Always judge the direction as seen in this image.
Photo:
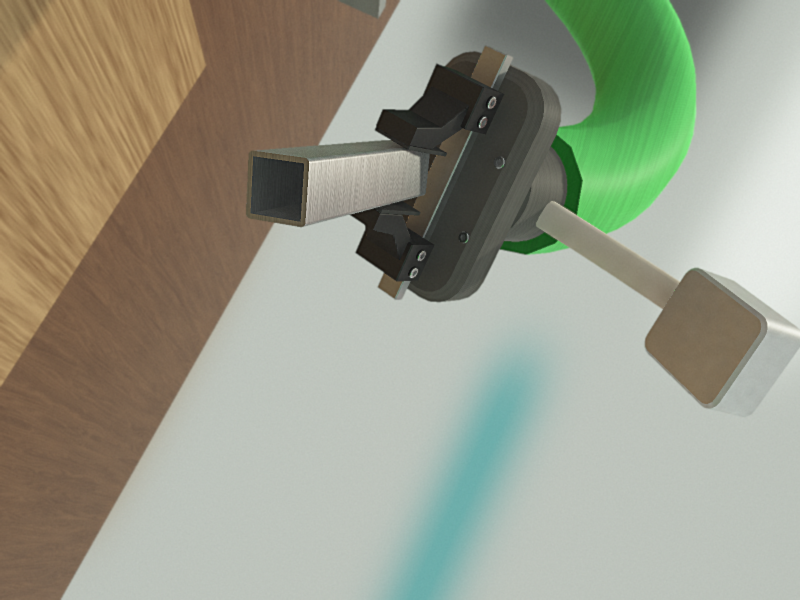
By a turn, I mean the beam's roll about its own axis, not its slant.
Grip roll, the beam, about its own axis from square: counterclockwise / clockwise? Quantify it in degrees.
19° counterclockwise
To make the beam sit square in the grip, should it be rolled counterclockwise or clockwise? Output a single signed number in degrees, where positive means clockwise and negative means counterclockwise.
+19
